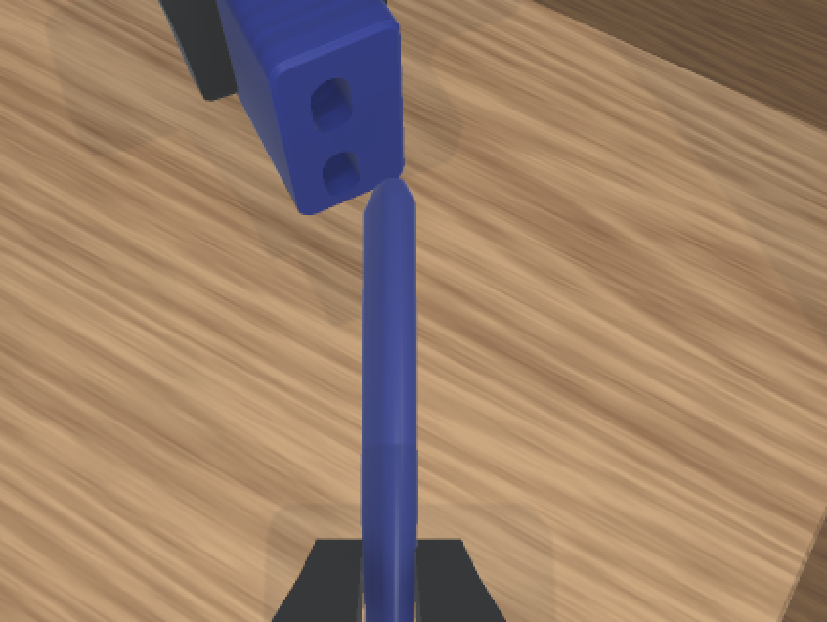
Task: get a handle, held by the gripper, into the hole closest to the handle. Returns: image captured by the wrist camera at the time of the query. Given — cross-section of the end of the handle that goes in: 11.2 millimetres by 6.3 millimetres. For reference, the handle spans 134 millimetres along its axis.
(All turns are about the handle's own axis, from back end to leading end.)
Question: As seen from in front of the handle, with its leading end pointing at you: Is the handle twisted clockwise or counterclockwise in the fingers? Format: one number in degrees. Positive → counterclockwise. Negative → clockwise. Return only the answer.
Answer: +30

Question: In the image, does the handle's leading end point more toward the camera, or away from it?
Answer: away
